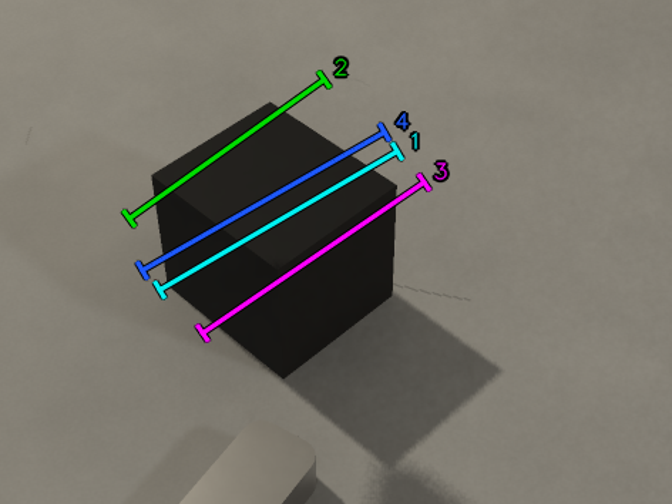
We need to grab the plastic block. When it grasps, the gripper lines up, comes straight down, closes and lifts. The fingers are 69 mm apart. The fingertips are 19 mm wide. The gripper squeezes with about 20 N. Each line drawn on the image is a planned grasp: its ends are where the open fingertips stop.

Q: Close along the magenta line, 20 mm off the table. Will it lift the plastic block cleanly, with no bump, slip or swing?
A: Yes.
